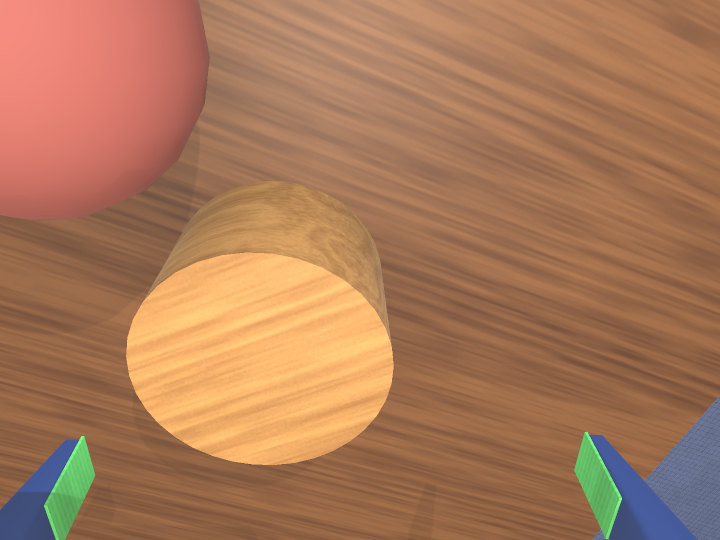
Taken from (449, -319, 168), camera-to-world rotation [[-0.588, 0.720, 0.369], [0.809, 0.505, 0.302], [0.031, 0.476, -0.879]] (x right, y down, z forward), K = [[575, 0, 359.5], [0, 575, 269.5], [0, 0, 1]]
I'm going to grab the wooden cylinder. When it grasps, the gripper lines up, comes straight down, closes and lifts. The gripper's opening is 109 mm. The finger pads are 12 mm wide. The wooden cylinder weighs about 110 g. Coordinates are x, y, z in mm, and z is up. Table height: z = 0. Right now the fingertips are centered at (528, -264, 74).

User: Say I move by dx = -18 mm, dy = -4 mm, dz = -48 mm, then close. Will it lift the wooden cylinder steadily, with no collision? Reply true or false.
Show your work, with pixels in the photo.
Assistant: Open fingertips: (167, 282) and (552, 282)
Their height above the table: 27 mm
Way in: a finger hits the wooden cylinder at (139, 308).
Answer: false

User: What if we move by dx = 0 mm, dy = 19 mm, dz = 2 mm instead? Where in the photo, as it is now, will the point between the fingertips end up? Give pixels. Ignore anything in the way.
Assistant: (405, 494)

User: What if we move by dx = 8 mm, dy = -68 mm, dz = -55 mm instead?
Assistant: (121, 220)

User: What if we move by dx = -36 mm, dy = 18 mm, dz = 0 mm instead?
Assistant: (509, 384)

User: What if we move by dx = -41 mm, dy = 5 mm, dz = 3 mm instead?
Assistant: (479, 351)

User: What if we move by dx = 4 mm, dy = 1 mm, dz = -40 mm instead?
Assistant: (333, 359)
